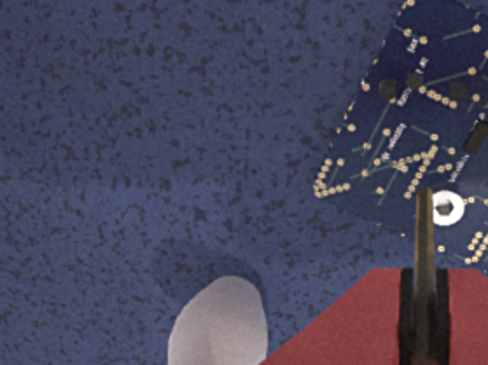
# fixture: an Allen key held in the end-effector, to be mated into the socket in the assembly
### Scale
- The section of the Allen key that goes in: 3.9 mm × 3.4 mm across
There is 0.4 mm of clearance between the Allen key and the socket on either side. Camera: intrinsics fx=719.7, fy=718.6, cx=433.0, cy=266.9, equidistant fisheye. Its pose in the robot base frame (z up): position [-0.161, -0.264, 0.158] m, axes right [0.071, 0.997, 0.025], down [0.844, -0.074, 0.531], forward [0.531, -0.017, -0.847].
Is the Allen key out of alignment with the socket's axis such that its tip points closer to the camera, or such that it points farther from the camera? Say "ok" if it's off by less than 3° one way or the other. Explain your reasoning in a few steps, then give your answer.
If it were straight, the Allen key would be seen about 26° from end-on
It's seen about 25° from end-on
Its rear end leans 26 - 25 = 1° closer to the camera, so its tip points farther from the camera
=> ok

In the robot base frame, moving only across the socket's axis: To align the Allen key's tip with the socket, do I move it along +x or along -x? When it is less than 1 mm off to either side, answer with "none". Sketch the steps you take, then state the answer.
Move right ≈ 4.4 mm, along [0.02, 1.00, 0.00]
Move farther from the camera ≈ 4.8 mm, along [1.00, -0.02, 0.00]
x: 4.4 × 0.02 + 4.8 × 1.0 = 4.9 mm
=> +x

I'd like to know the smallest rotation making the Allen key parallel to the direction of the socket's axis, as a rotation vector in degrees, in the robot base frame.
[-1, 1, 0]

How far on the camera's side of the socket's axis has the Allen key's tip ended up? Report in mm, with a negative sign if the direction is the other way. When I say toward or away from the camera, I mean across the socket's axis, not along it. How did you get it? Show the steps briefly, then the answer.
Tip at [424, 193], socket at [444, 208]
Gap along the axis ≈ 1.4 mm
Pushed straight in, it lands at [424, 190]
Its miss has a component of 18.5 px closer to the camera
Scale that way ≈ 3.81 px/mm
Offset = 18.5 / 3.81 = 4.9 mm
=> +4.9

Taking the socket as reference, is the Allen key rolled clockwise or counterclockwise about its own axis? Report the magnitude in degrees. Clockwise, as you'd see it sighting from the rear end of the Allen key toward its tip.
Hard to tell from this view: probably between 0° and 28° counterclockwise. I'd look again from closer, or from another side.

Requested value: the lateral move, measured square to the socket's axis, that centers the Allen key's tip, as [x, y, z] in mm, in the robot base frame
[4.9, 4.3, 0.0]

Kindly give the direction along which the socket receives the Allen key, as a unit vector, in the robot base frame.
[0.00, 0.00, -1.00]

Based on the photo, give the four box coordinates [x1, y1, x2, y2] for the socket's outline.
[435, 200, 454, 216]

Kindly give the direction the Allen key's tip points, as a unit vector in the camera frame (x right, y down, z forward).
[-0.01, -0.51, 0.86]

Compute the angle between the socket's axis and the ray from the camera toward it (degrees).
27
